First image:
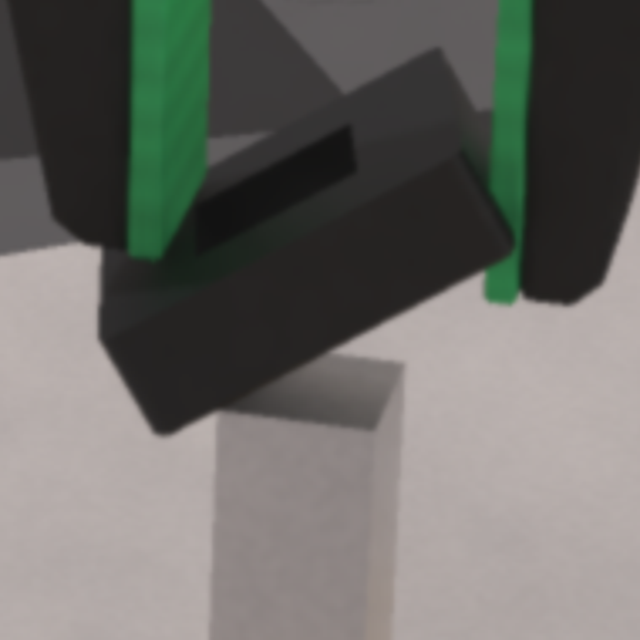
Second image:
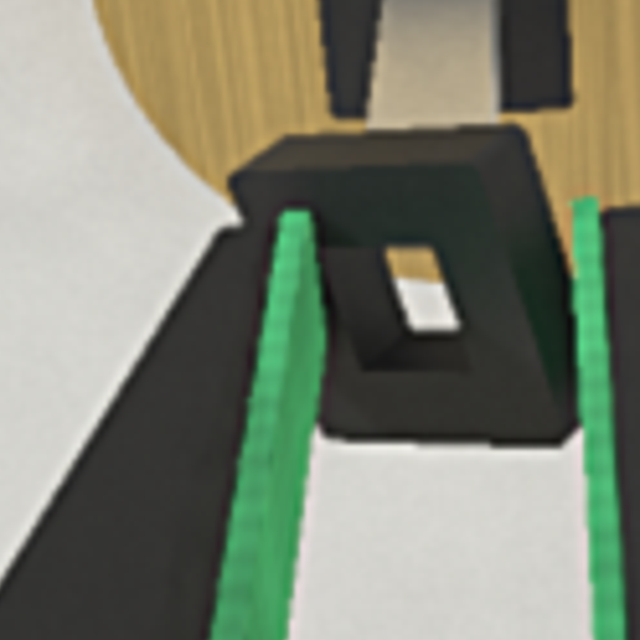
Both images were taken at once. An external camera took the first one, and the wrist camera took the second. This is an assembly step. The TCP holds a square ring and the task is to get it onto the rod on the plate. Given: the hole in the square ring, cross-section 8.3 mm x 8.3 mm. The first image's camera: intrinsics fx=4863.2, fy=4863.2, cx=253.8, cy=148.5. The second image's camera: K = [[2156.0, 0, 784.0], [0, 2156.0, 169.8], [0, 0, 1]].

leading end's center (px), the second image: (445, 266)
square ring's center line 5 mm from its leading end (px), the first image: (278, 196)
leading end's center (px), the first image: (330, 287)
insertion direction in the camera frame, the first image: [-0.03, 0.92, 0.40]
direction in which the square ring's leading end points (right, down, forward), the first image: [0.48, 0.84, 0.25]

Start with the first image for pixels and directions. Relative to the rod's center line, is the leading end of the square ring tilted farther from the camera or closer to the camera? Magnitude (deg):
closer, 6 deg
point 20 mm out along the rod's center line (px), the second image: (418, 377)
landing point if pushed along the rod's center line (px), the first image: (325, 402)
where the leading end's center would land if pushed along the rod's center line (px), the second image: (448, 216)
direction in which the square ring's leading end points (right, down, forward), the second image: [0.42, -0.44, 0.79]

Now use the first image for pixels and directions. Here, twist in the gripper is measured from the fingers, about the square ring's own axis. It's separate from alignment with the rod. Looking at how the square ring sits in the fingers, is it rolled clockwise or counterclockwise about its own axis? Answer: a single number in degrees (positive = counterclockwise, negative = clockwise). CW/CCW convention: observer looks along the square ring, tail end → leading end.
16

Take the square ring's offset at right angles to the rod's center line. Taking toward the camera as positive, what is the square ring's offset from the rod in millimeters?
2 mm

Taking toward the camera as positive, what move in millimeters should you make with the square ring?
-2 mm

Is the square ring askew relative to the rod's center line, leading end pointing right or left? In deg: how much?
right, 31 deg

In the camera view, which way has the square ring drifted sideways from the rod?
To the right

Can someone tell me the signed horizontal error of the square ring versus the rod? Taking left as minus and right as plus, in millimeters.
+1 mm
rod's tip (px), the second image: (431, 196)
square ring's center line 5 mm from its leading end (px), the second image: (398, 306)

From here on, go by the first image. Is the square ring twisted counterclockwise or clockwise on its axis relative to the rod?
counterclockwise

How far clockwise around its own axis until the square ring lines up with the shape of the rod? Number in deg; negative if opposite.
15
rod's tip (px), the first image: (312, 386)
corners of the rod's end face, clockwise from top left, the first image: (252, 343), (405, 362), (374, 431), (216, 410)
